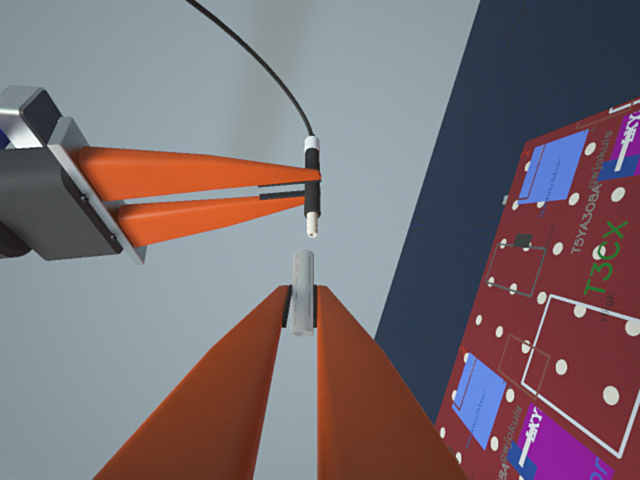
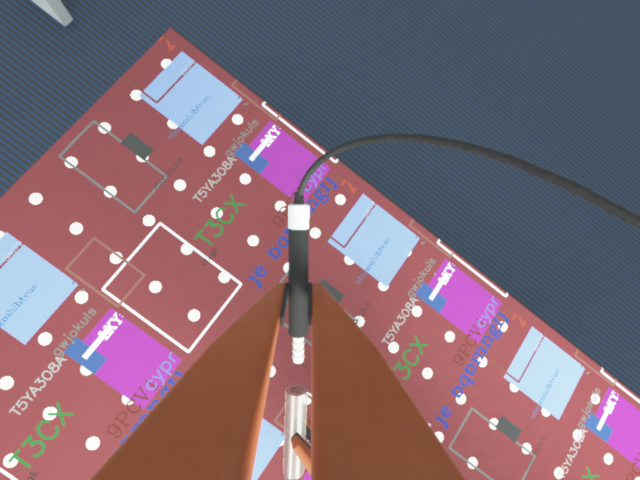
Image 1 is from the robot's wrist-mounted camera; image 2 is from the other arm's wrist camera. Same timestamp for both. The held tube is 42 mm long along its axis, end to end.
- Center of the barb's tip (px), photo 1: [312, 234]
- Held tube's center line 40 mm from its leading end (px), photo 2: [293, 466]
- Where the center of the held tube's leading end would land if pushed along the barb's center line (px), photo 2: [296, 365]
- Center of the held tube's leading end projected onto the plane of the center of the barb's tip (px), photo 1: [304, 235]

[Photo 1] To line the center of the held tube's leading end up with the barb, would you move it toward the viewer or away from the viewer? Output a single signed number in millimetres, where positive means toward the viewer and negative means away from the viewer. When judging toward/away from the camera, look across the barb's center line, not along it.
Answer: 0.5
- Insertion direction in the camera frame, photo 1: [0.00, -0.81, 0.58]
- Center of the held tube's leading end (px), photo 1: [303, 254]
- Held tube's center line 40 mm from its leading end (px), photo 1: [301, 329]
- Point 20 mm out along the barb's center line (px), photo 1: [312, 266]
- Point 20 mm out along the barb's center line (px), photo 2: [298, 399]
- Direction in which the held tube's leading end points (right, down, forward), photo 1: [0.01, -0.83, 0.56]

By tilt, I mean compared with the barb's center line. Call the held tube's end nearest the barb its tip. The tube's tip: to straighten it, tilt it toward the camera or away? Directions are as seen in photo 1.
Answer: Away, by 2°.

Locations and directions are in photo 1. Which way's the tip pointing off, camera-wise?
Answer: Toward the camera.
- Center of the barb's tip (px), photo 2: [298, 361]
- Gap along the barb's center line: 12.1 mm
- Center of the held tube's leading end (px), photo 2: [296, 389]
